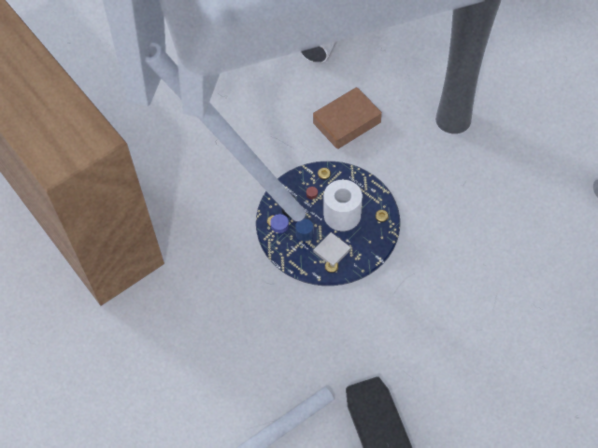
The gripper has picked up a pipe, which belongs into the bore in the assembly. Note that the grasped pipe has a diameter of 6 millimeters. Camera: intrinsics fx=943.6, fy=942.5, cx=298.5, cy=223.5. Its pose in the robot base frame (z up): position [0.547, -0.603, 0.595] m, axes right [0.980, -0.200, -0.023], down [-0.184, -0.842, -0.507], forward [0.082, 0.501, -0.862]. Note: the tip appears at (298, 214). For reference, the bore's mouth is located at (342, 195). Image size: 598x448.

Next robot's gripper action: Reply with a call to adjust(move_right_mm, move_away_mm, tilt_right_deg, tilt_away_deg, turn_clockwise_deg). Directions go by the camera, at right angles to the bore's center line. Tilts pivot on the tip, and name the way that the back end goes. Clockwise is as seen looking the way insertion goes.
adjust(18.0, 11.0, 18, 9, 0)
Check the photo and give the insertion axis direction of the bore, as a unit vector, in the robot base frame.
[0.00, 0.00, -1.00]
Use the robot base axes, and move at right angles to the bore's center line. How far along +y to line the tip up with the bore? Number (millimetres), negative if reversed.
7.0
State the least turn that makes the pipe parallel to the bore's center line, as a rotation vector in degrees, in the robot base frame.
[-5, 19, 0]
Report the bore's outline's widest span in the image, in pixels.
17 px
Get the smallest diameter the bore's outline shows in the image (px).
15 px
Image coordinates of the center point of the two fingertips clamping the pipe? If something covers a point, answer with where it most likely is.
(174, 90)
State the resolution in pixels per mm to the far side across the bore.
2.1
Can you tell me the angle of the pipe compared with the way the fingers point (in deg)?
25°
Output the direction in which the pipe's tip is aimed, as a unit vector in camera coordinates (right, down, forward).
[0.32, 0.35, 0.88]
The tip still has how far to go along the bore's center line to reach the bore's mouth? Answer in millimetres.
3.9 mm
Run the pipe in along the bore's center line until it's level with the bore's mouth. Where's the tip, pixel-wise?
(298, 219)
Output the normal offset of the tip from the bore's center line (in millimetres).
21.1 mm
